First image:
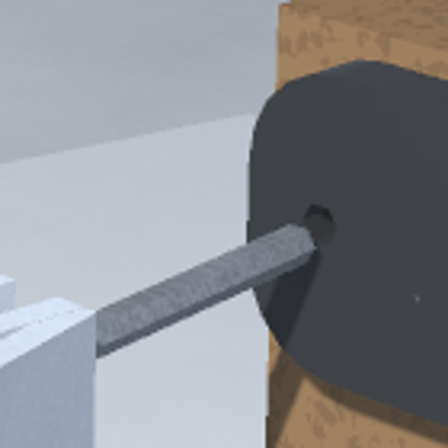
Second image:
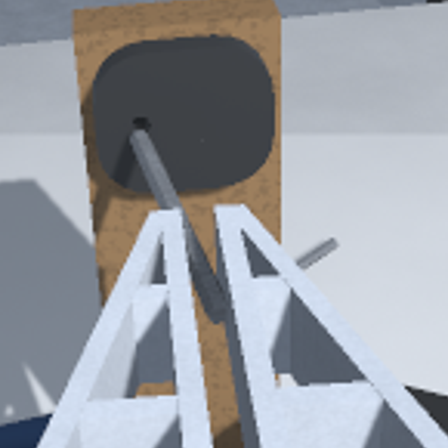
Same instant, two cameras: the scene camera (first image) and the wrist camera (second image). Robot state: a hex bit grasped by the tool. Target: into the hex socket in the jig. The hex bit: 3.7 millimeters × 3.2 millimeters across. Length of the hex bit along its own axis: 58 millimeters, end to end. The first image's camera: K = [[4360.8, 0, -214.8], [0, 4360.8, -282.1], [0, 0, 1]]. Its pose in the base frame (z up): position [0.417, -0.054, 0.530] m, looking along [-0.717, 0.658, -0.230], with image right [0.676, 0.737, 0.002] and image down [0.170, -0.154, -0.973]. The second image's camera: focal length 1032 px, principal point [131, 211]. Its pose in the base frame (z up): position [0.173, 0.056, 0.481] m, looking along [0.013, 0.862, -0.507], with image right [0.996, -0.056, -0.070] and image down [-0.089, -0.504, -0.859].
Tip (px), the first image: [299, 243]
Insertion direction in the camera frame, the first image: [0.74, -0.15, 0.66]
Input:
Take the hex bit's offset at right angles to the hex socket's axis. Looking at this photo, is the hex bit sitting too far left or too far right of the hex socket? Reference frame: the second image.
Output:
It's sitting too far left.
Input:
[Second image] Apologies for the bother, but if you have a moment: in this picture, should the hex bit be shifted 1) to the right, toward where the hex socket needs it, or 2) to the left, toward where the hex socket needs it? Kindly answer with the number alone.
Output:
1
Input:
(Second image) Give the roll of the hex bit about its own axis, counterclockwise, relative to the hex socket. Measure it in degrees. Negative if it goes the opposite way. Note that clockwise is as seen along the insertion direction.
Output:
0
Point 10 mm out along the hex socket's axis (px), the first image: [244, 251]
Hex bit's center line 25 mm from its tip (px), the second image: [168, 201]
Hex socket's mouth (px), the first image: [319, 224]
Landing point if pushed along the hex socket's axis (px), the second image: [138, 132]
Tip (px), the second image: [139, 137]
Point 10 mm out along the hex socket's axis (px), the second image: [144, 150]
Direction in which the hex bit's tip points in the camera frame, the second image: [-0.18, -0.48, 0.86]
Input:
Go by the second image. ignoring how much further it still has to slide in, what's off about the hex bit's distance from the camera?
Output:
it's too far
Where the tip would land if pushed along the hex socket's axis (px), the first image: [314, 237]
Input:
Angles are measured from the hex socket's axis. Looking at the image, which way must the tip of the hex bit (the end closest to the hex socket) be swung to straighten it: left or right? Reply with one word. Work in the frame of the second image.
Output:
right
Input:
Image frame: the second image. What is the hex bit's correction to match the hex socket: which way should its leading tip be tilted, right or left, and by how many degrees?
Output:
Right, 8 degrees
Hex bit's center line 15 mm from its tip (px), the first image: [202, 287]
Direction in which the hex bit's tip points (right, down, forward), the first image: [0.64, -0.16, 0.75]
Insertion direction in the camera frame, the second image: [-0.06, -0.50, 0.86]
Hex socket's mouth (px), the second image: [140, 126]
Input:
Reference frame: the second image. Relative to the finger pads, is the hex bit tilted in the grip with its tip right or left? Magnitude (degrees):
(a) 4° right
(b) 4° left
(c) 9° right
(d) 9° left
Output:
d
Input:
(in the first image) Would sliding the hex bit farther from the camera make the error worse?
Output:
Yes
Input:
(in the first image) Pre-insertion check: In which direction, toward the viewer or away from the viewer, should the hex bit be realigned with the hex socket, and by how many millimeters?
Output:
Toward the viewer, 1 mm
